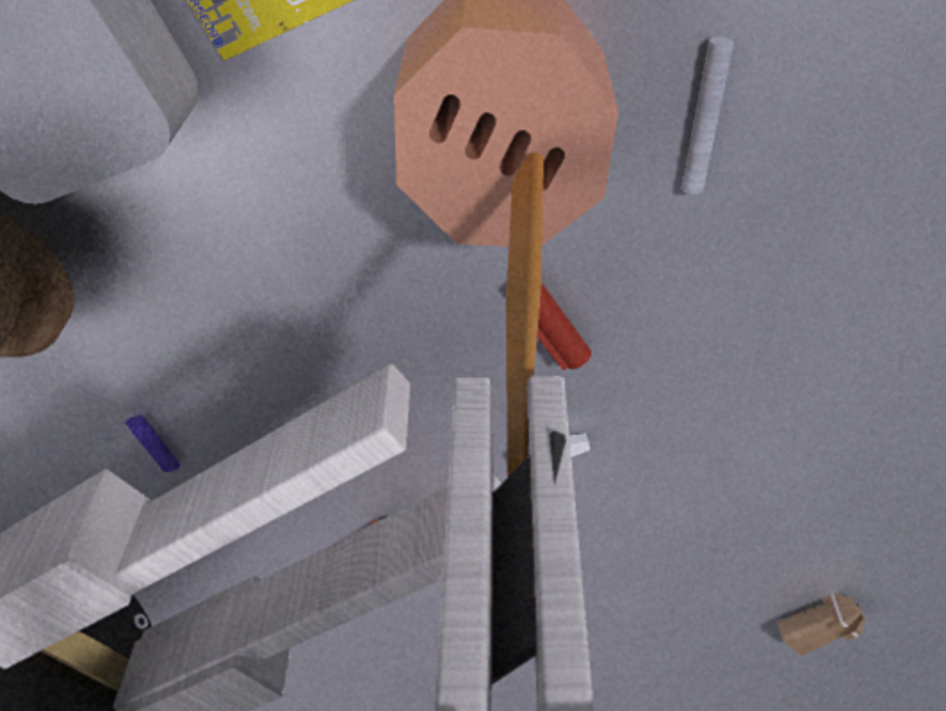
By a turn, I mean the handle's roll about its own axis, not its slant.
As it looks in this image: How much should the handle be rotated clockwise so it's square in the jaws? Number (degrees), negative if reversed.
-31
